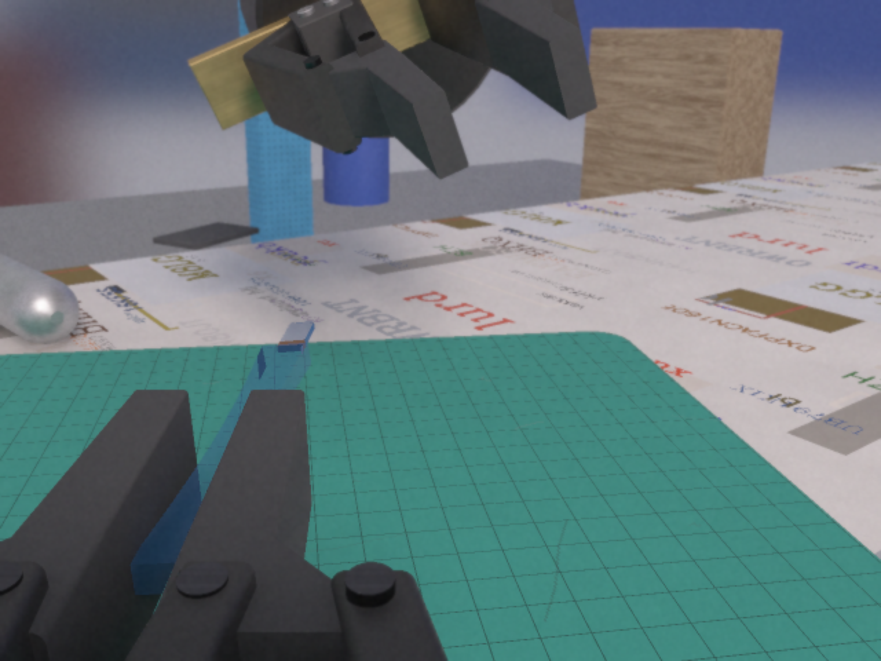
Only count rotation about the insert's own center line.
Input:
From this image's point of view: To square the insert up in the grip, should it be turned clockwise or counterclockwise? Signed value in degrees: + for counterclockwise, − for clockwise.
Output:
-5.9
